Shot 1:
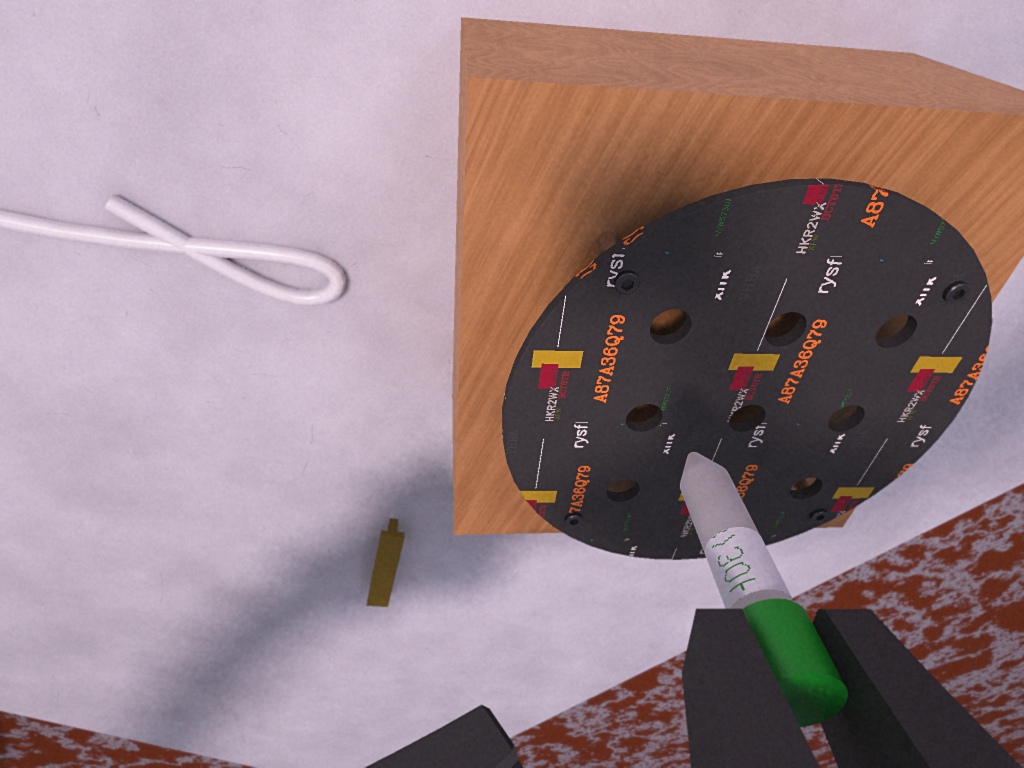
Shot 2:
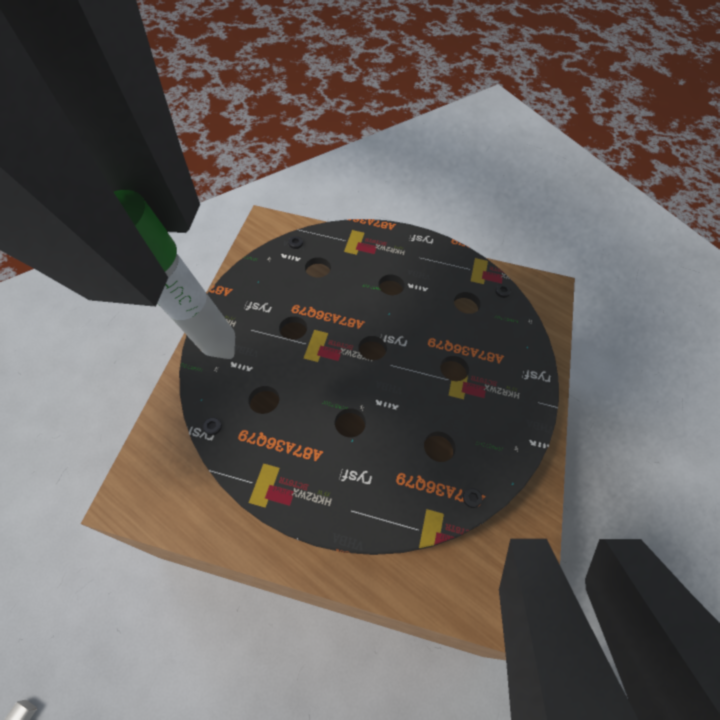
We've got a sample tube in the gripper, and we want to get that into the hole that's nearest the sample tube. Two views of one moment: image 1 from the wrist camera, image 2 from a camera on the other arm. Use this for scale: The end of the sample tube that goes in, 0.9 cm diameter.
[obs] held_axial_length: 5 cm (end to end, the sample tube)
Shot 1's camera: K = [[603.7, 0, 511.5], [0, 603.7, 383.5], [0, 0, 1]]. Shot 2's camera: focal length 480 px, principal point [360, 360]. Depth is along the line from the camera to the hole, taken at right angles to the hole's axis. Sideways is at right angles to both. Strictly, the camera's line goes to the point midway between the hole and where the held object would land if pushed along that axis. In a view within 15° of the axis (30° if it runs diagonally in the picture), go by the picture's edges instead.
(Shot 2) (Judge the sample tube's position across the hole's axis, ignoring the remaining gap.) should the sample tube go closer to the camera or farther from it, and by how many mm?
farther from the camera, 7.2 mm
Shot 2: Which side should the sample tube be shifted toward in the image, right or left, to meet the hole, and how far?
Right, 5.1 mm
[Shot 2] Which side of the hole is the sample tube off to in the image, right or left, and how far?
Left, 5.1 mm
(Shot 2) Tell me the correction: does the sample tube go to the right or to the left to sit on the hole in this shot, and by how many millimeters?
To the right, 5.1 millimeters
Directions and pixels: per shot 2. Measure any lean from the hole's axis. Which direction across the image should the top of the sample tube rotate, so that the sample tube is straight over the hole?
Right
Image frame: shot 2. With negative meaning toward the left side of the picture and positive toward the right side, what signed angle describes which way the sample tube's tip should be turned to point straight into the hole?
-11°
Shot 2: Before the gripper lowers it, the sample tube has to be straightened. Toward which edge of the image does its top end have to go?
Right
